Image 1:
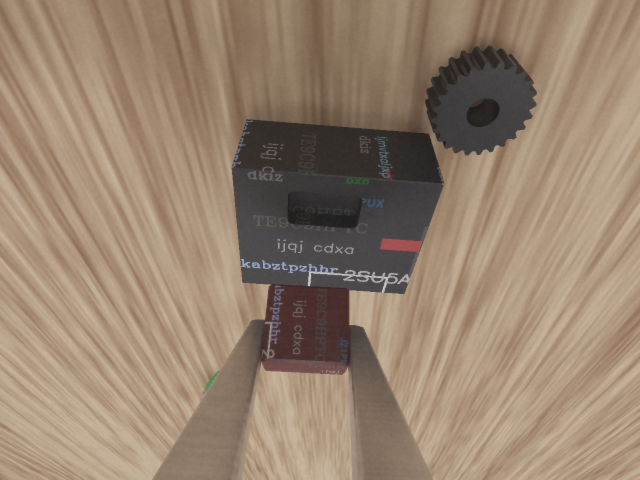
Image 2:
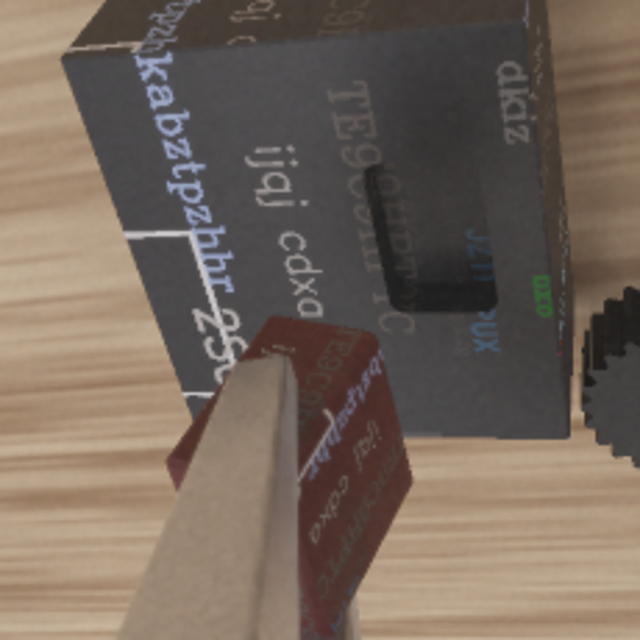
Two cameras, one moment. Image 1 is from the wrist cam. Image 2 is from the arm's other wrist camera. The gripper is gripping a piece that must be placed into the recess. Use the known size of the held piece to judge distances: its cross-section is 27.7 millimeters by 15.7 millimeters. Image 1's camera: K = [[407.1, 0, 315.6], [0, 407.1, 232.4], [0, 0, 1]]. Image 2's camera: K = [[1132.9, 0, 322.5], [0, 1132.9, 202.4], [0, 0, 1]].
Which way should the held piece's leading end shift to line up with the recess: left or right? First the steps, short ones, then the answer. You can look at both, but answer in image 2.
Leading end at (345, 398), recess at (432, 240)
Gap along the axis ≈ 38.5 mm
Pushed straight in, it lands at (390, 221)
Its miss has a component of 45.2 px left
Scale that way ≈ 6.39 px/mm
Offset = 45.2 / 6.39 = 7.1 mm
Answer: right
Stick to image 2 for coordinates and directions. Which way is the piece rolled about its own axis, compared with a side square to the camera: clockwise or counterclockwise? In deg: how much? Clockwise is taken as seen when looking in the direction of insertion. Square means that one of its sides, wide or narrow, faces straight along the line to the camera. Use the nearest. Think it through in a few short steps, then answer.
Across its leading end, its midline runs from (298, 388) to (393, 408)
Square to the camera, that would run from (299, 369) to (391, 427)
So it's rolled about 33° counterclockwise
Answer: counterclockwise, 33 degrees
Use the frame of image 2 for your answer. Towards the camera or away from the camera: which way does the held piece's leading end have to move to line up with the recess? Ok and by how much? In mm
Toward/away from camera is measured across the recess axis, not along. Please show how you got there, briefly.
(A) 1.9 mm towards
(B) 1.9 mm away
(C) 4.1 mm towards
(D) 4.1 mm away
Image 2: leading end at (345, 398), recess at (432, 240)
Image 1: leading end at (308, 293), recess at (323, 210)
Let g be the gap along the axis, d the offset away from image 2's camera, and s the offset to the right in image 2
s ≈ -7.1 mm
In image 2 it looks 22.3 mm out along the axis: 0.62 g + 0.78 d + 0.02 s = 22.3
In image 1 it looks -4.5 mm across the axis (right is positive): 0.93 d + 0.38 s = -4.5
Solving: g = 38.6 mm, d = -1.9 mm
Answer: B
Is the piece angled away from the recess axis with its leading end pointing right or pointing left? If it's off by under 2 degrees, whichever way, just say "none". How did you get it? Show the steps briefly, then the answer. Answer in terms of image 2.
Leading end at (345, 398)
10 mm back along its center line: (310, 455)
If it were straight, that would be at (330, 457)
The difference has a component of 19.9 px left
At about 8.11 px/mm, that's 19.9 / 8.11 = 2.5 mm
Its rear end leans asin(2.5 / 10) = 14° that way, so its leading end points right
Answer: right
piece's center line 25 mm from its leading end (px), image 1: (304, 366)
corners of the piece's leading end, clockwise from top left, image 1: (270, 284), (347, 288), (343, 302), (273, 299)
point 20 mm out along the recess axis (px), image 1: (322, 245)
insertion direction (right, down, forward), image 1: [0.03, -0.70, 0.71]
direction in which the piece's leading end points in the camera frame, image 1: [0.04, -0.86, 0.51]
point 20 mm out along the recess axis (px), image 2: (414, 326)
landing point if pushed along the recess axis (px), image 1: (313, 220)
